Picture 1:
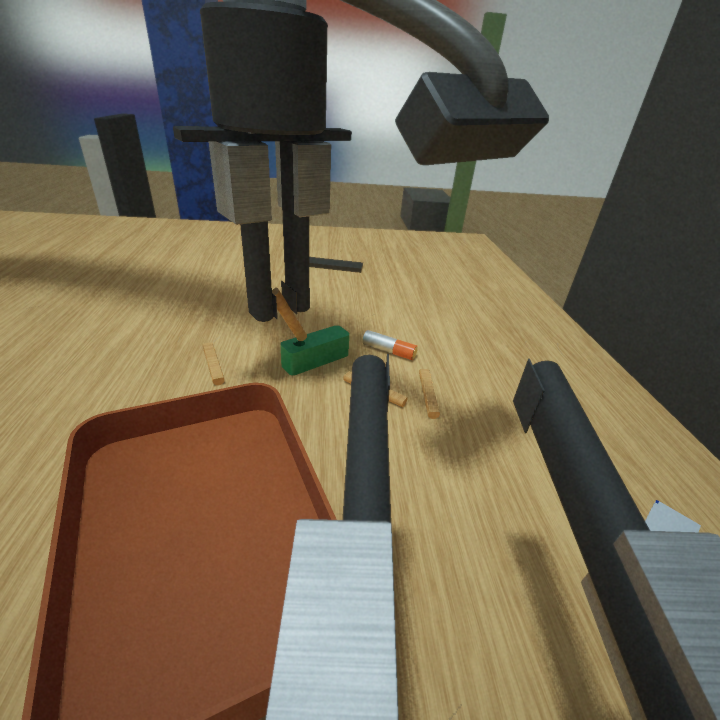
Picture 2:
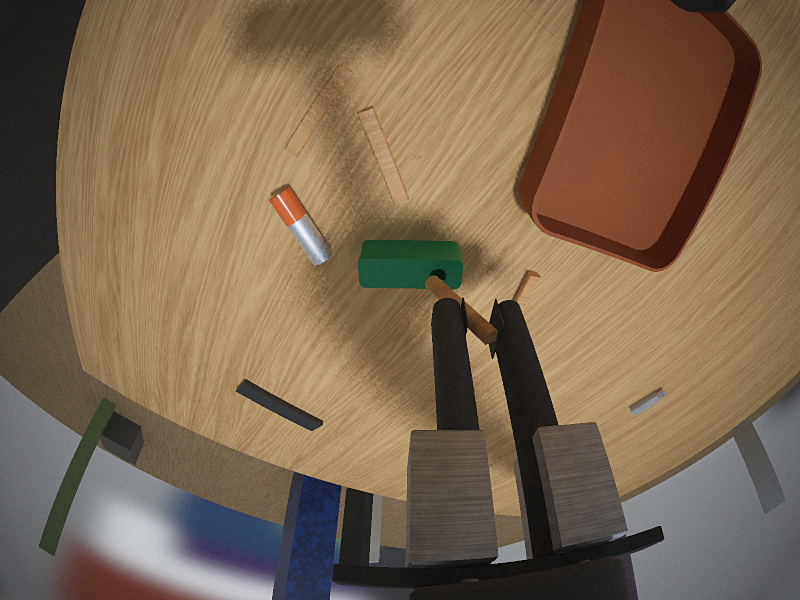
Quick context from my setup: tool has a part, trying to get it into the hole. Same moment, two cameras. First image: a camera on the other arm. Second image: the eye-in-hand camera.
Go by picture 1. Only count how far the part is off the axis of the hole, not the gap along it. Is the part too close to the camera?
No.
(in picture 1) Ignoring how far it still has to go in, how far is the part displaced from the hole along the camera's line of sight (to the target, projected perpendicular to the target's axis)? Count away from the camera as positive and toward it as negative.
+3 mm
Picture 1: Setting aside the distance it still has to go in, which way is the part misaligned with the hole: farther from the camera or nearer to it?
Farther
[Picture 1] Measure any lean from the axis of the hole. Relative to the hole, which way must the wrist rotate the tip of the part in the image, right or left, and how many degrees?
Left, 22 degrees
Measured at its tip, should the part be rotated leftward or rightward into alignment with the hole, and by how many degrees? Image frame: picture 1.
Leftward, 22°
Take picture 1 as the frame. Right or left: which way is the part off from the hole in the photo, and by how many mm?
Right, 2 mm
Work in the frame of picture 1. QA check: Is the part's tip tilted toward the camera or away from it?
The tip is tilted 18° away from the camera.
